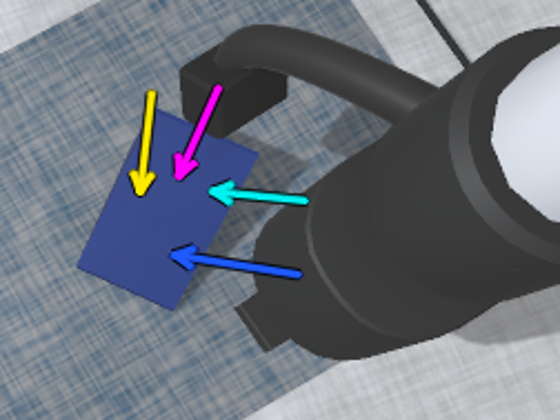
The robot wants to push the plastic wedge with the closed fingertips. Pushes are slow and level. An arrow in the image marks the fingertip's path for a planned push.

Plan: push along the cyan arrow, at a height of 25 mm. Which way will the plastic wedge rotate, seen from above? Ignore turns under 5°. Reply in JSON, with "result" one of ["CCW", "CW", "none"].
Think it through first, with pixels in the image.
The push goes from [305, 200] to [212, 191].
In the image, it goes mostly left.
The center of mass is at [168, 198]. Projected to the push's height, it's at [176, 189].
The push's line passes through the center of mass.
Pushing left, through the center of mass, slides it with almost no turn.
Answer: {"result": "none"}
